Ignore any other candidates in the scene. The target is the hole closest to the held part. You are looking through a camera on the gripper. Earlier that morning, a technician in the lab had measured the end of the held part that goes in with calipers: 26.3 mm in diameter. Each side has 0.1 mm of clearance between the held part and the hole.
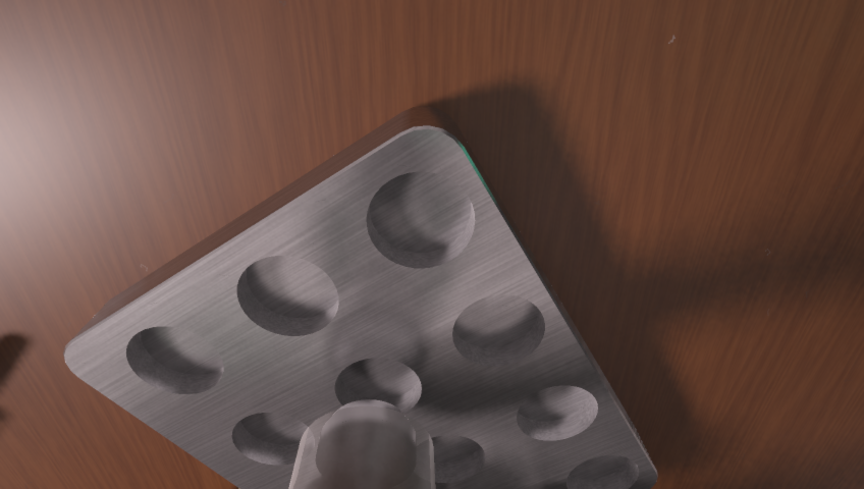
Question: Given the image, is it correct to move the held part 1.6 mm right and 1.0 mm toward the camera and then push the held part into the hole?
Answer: Yes. It's already straight, so go ahead.

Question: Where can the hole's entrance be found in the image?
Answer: [378, 389]

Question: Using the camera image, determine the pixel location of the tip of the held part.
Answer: [369, 426]

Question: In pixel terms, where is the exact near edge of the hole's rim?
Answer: [381, 358]

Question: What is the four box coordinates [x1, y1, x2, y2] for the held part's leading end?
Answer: [330, 399, 408, 451]

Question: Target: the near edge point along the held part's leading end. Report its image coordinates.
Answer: [371, 399]

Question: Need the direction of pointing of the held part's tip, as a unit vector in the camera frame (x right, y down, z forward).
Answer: [-0.04, -0.50, 0.87]

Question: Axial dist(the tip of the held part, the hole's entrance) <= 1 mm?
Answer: No

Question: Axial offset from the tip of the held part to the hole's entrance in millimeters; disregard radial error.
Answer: 12.5 mm

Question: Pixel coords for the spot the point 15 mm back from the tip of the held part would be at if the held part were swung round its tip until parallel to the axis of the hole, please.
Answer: [364, 476]

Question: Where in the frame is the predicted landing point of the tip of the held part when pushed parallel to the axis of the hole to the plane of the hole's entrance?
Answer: [372, 391]
